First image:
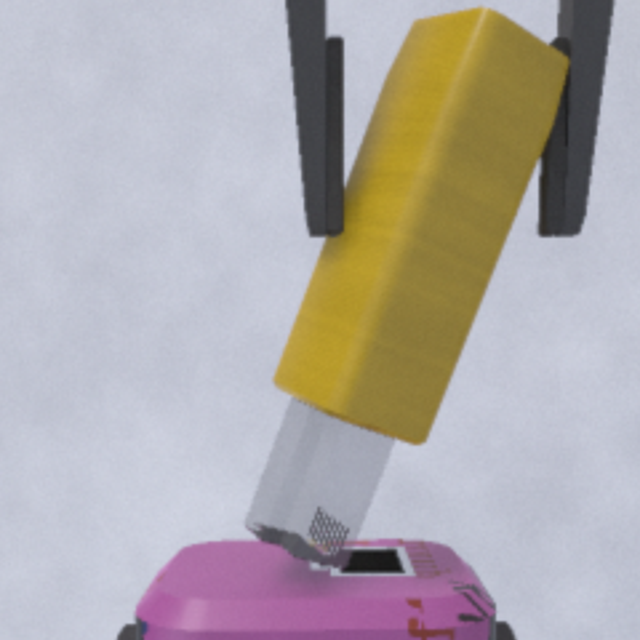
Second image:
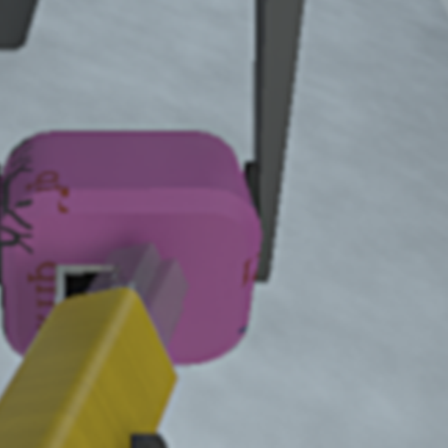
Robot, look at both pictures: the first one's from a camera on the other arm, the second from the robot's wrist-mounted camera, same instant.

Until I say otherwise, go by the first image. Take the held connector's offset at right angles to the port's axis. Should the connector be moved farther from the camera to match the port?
Yes
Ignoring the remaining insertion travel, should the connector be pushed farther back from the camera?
Yes.
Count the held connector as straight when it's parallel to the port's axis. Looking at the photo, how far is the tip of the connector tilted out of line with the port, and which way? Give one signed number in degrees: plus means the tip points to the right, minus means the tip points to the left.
-21°
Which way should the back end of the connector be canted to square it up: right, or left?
It should be canted left.
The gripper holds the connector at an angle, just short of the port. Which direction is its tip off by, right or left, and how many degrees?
Left, 21 degrees
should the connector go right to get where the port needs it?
yes
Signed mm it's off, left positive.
8 mm
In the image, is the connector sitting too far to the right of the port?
No
